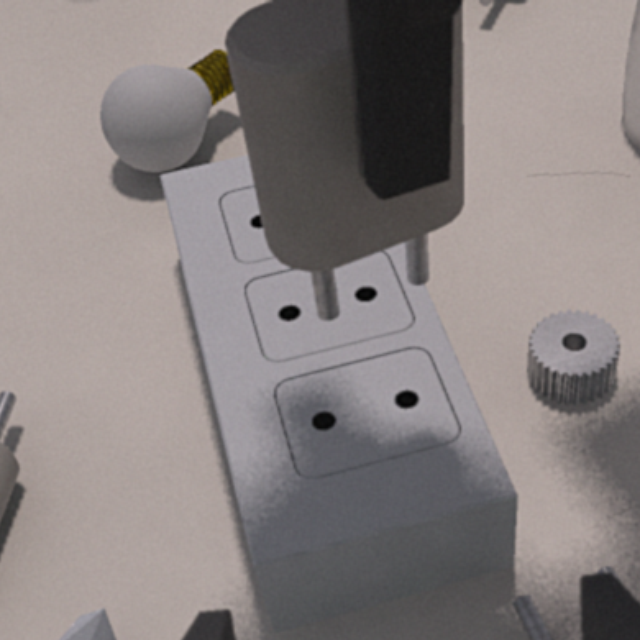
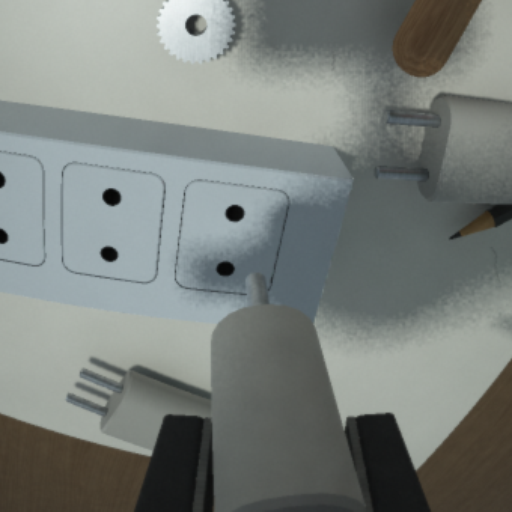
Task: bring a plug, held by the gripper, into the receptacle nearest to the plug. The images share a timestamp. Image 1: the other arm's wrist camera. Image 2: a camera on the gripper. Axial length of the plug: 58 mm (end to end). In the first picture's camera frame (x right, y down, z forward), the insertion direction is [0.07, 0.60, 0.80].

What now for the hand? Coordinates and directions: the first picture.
Turn the plug 10.1° clockwise, as seen from its rear end. Shift the plug 0.0045 m left and 0.0033 m to the far side. Then slide it straight in.
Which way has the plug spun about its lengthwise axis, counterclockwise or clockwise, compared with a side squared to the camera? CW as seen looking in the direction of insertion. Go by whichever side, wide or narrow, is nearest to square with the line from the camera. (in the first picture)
counterclockwise
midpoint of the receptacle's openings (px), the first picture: (365, 410)
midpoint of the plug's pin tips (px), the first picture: (374, 296)
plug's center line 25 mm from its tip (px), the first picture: (363, 192)
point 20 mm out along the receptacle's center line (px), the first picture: (357, 348)
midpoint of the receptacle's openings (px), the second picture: (230, 242)
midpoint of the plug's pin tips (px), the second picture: (255, 313)
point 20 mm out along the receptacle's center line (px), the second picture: (232, 281)
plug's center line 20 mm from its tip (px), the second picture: (264, 377)
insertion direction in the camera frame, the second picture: [-0.10, -0.35, 0.93]
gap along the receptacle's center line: 0.0372 m
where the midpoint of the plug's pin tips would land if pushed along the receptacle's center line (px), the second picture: (245, 232)
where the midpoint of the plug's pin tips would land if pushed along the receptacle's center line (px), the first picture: (387, 419)
